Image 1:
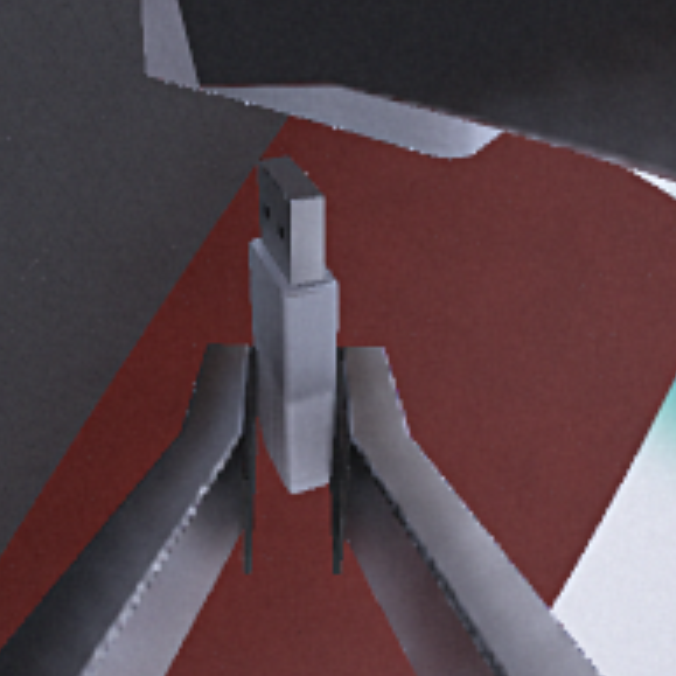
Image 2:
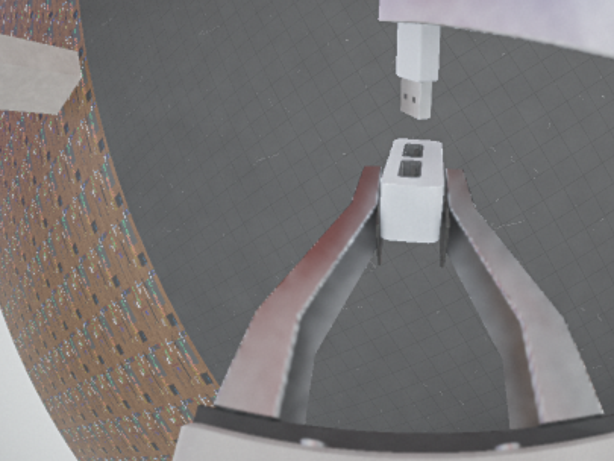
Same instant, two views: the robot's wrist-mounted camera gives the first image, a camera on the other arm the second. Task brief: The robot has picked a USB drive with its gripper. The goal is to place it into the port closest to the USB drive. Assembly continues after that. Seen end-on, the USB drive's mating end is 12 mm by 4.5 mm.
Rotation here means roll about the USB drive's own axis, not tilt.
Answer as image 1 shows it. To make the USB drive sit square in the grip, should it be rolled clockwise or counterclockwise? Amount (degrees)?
clockwise, 20.5°

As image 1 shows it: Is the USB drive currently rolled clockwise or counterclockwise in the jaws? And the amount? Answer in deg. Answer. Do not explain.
counterclockwise, 20.5°

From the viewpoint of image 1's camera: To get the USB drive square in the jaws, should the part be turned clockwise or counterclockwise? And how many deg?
clockwise, 20.5°
